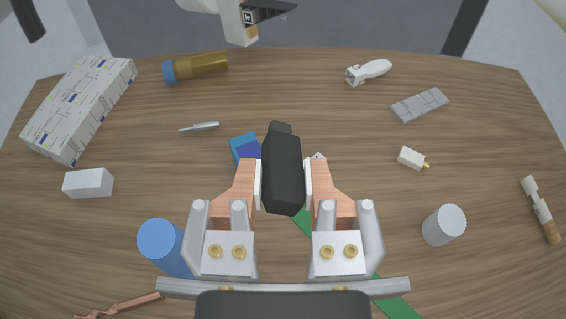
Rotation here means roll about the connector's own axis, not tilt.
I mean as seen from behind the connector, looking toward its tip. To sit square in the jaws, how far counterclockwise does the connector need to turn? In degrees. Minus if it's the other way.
+23

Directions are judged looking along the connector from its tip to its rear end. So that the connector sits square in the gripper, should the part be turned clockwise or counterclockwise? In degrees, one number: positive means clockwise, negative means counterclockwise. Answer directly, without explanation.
+23
